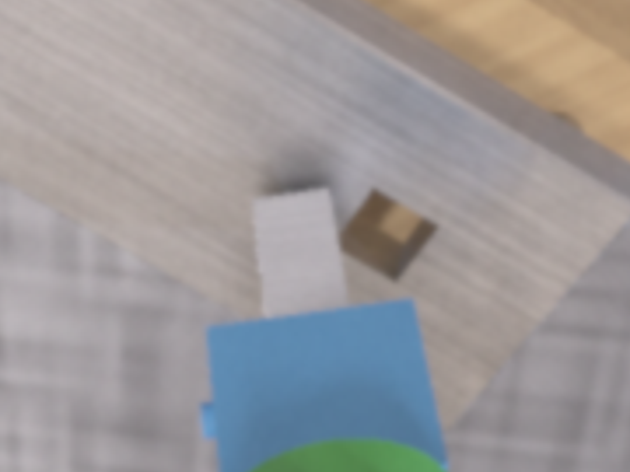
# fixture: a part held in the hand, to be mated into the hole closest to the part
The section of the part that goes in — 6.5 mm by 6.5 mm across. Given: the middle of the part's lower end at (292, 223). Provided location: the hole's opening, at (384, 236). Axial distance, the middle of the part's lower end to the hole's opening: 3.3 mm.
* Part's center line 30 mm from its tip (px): (328, 459)
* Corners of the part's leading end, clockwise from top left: (252, 198), (328, 186), (332, 248), (258, 259)
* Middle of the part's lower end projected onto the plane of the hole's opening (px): (297, 204)

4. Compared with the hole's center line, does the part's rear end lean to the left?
No

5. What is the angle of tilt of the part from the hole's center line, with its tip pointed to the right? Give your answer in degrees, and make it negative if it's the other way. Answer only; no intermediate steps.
-13.9

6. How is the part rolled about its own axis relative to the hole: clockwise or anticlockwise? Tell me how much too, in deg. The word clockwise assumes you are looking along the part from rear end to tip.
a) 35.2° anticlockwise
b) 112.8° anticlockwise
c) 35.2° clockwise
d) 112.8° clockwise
a

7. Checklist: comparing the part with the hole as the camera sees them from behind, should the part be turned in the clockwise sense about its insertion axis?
Yes

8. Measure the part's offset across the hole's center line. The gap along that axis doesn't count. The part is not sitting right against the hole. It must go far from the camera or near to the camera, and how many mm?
Far from the camera, by 1.3 mm.

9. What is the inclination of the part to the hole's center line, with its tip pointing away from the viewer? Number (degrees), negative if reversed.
-4.5

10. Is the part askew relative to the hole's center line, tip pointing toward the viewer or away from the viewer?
Toward
